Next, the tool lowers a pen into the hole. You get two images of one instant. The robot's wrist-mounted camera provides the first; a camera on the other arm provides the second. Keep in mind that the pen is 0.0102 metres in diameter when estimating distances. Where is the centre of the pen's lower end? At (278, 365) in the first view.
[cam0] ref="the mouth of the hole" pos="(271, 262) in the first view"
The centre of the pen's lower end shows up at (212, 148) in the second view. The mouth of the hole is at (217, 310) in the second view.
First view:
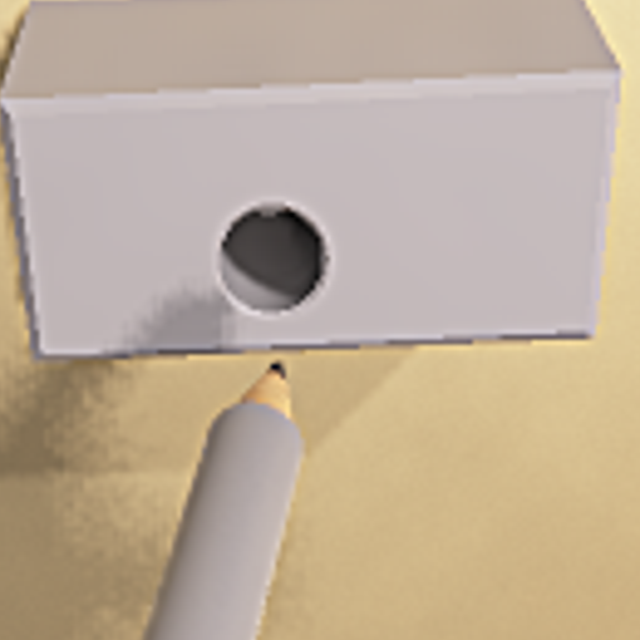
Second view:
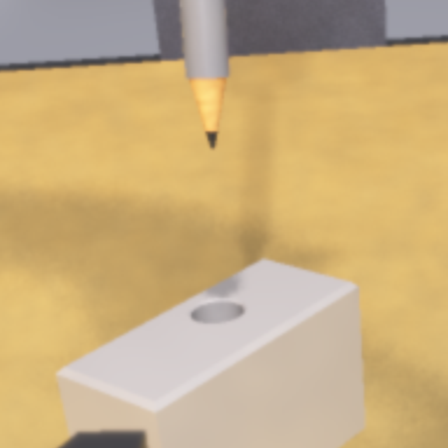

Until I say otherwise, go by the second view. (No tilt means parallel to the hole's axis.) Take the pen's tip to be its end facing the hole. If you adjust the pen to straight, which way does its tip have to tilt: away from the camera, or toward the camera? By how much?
Away from the camera, 11 degrees
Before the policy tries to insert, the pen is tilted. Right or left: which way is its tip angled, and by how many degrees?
Left, 3 degrees
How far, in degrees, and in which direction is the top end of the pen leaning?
3° to the right
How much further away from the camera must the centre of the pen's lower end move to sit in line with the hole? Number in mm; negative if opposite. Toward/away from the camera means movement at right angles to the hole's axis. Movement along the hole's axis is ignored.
+4.2
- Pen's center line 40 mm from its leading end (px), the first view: (213, 588)
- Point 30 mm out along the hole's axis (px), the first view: (274, 361)
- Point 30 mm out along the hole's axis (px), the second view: (203, 198)
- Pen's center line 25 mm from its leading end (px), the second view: (204, 34)
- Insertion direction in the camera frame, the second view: [0.05, 0.84, 0.53]
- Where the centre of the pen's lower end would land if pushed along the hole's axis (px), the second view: (232, 316)
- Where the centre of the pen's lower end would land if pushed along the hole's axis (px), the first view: (273, 219)
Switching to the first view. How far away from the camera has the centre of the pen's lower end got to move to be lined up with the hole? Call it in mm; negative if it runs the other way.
+5.5
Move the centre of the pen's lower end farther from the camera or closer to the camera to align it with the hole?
Farther
